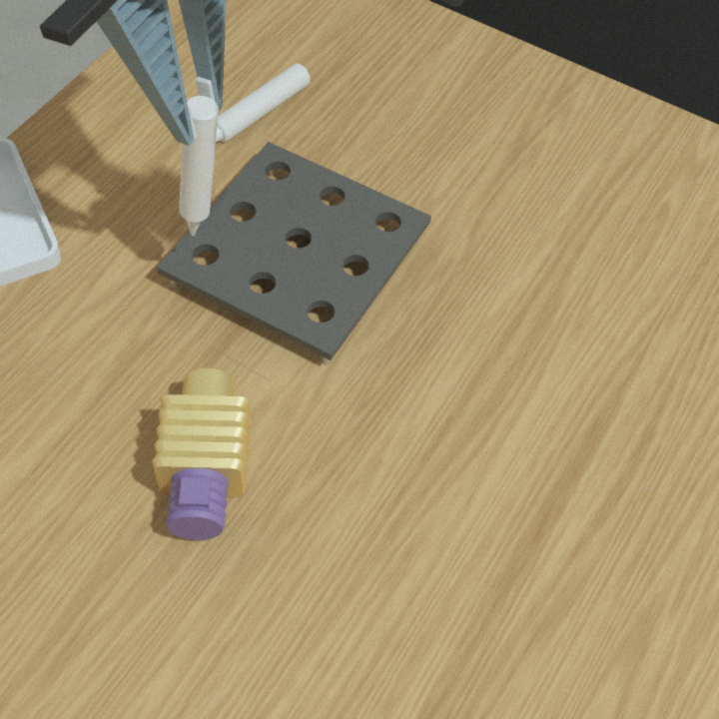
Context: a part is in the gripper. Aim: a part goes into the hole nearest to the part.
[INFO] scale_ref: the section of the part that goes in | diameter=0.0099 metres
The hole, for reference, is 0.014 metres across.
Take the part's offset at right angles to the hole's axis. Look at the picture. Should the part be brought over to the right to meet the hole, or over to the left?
right
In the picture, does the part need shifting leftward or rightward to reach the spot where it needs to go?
It needs shifting rightward.
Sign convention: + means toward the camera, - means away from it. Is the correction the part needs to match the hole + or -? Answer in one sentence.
The correction is -.
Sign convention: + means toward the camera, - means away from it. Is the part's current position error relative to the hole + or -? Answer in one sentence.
The error is +.
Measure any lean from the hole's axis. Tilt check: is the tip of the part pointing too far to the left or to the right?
left
